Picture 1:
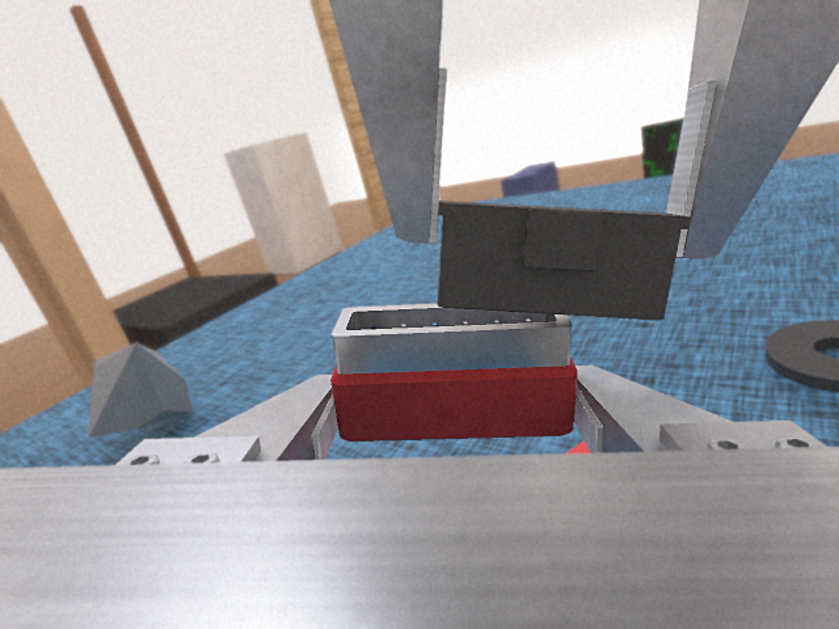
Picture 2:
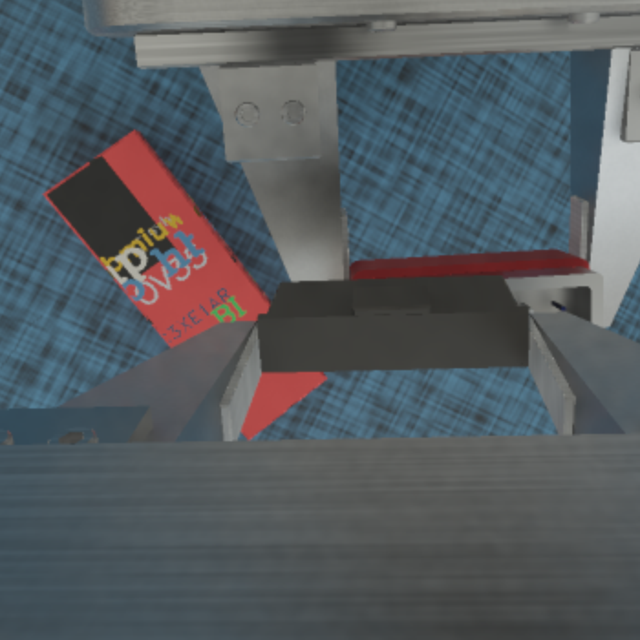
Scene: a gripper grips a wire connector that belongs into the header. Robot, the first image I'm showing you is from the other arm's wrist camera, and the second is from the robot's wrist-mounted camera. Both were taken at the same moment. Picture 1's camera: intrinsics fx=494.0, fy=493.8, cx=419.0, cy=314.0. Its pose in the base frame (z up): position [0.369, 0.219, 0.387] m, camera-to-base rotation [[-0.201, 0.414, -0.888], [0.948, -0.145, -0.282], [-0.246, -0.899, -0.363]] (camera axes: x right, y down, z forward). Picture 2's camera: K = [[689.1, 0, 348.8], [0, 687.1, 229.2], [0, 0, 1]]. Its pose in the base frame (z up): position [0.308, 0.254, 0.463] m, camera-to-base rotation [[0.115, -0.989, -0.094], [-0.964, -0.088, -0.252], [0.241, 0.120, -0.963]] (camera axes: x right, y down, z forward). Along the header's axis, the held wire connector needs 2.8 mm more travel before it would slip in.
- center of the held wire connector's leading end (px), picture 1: (545, 308)
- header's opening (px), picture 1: (449, 316)
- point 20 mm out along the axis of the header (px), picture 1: (445, 213)
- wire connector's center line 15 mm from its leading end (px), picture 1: (556, 223)
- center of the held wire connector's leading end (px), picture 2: (391, 300)
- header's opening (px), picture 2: (485, 315)
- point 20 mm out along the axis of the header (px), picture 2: (518, 345)
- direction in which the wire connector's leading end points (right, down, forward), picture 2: [0.05, -0.26, 0.96]
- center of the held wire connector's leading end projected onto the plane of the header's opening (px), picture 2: (389, 297)
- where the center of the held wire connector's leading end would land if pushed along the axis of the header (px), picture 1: (545, 322)
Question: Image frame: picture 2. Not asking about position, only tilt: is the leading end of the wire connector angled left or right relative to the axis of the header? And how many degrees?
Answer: right, 6°
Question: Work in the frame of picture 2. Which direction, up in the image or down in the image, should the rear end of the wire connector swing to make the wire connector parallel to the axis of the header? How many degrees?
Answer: up, 9°
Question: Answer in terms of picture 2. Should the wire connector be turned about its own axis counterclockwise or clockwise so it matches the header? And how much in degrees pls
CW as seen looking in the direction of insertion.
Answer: 0°
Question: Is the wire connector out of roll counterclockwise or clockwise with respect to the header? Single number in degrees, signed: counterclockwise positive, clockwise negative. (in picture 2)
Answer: 0
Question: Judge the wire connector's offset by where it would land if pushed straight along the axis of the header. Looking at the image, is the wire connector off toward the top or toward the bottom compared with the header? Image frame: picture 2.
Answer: It's off toward the top of the image.
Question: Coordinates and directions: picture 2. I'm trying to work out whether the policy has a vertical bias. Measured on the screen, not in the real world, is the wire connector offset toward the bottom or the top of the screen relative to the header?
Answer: Top
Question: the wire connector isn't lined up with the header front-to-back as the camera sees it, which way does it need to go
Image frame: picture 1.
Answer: back, away from the camera
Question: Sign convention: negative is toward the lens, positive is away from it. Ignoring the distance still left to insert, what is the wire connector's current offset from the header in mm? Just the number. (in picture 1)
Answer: -3
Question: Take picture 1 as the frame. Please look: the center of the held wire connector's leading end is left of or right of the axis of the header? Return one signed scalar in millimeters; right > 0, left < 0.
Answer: 18
